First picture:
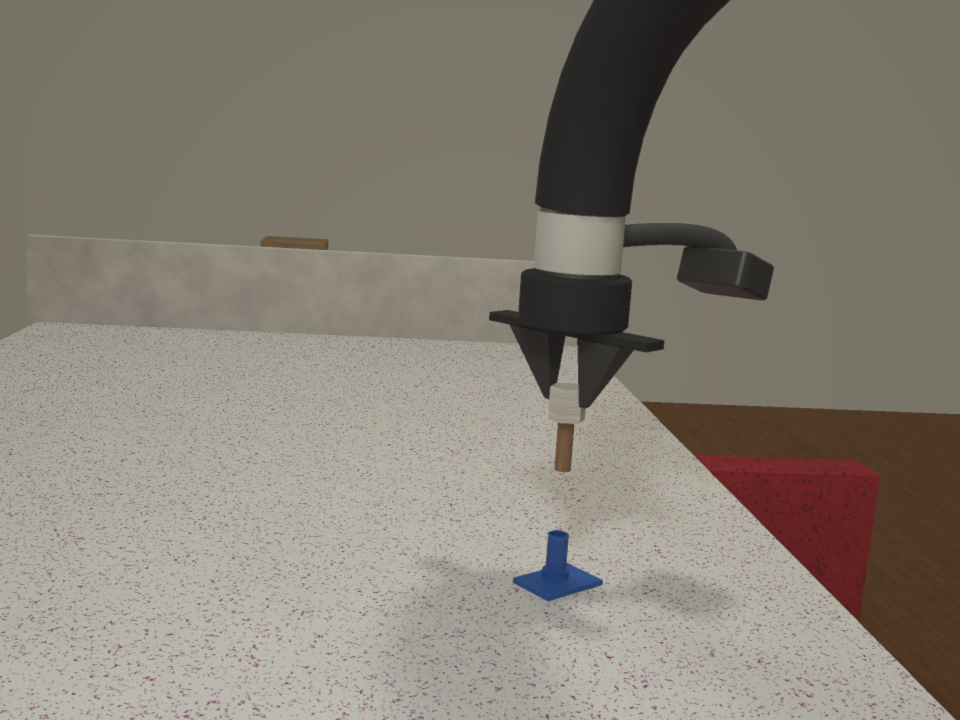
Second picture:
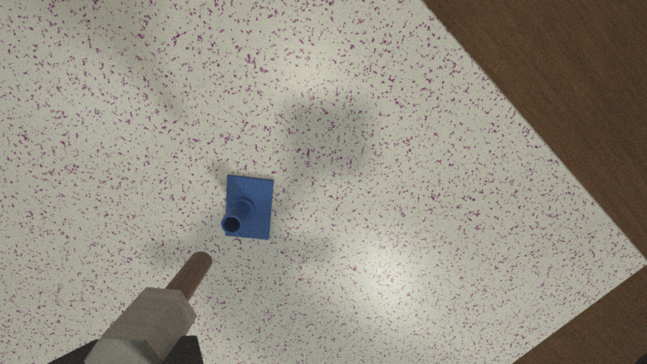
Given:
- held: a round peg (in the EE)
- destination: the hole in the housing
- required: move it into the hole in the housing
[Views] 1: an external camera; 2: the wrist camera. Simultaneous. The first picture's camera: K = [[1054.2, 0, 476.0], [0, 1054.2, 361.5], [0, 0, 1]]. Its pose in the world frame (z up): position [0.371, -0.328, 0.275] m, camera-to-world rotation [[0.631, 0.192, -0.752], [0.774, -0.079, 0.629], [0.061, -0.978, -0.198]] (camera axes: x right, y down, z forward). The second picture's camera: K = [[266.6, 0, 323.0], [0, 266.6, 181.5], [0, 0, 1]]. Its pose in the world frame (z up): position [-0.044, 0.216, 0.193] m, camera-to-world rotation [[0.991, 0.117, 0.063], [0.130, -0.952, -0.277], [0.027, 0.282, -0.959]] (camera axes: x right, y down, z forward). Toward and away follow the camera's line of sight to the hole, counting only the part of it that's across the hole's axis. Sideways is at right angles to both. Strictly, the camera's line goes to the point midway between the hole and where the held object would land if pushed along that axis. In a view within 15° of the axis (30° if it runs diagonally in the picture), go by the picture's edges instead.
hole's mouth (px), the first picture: [558, 533]
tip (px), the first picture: [562, 469]
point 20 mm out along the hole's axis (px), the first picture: [560, 504]
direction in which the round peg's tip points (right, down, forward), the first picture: [-0.06, 0.98, 0.20]
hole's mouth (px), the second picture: [231, 224]
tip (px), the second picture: [201, 260]
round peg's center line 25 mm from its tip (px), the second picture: [175, 296]
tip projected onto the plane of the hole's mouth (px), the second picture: [228, 223]
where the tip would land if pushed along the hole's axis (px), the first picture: [557, 532]

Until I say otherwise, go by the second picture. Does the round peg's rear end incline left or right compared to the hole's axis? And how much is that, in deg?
0°
